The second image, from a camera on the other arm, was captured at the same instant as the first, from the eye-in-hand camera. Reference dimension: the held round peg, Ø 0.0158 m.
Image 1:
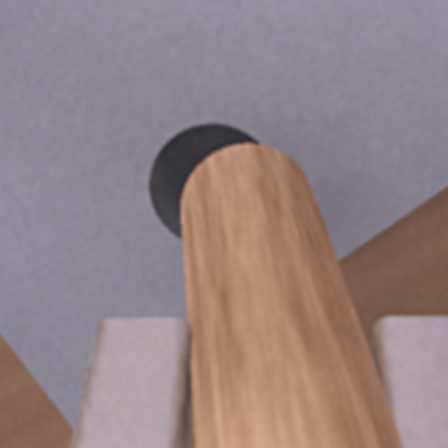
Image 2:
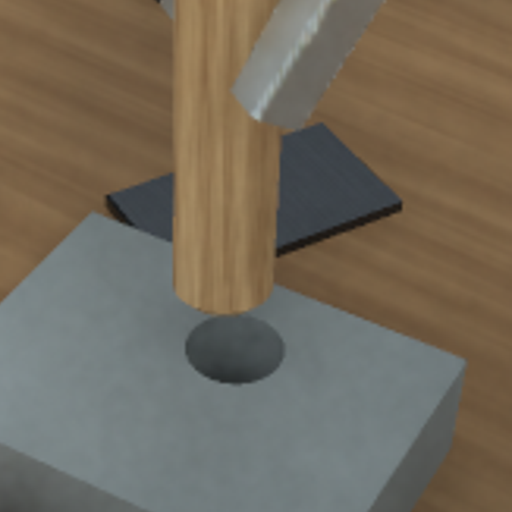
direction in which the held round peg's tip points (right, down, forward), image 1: [-0.09, -0.18, 0.98]
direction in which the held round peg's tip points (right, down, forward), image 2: [-0.04, 0.79, 0.62]
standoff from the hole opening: 8.0 mm
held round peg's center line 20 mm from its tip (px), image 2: (226, 186)
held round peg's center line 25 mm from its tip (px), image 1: (263, 285)
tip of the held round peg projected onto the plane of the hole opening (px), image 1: (249, 184)
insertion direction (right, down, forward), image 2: [-0.04, 0.70, 0.71]

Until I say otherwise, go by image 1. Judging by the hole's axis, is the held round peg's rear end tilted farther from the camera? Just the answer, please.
yes
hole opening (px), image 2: (234, 348)
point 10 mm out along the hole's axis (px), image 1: (207, 209)
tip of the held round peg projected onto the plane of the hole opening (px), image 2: (221, 330)
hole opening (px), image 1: (212, 186)
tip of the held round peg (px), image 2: (222, 294)
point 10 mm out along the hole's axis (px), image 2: (236, 302)

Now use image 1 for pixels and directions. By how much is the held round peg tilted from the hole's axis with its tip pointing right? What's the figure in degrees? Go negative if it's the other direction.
-6.8

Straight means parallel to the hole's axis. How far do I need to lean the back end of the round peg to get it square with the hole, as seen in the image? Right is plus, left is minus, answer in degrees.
-6.8°

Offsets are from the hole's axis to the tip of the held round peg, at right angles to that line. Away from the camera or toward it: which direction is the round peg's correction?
Away from the camera.

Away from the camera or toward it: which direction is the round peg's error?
Toward the camera.

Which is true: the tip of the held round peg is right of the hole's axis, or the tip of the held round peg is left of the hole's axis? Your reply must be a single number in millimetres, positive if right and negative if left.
4.5

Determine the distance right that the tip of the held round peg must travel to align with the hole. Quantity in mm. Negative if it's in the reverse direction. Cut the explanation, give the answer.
-4.5
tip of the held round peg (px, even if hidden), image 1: (246, 202)

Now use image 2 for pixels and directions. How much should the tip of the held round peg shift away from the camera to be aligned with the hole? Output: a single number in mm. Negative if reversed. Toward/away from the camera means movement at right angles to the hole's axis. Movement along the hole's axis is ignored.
-4.0

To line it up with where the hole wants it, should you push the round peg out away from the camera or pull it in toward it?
Pull in
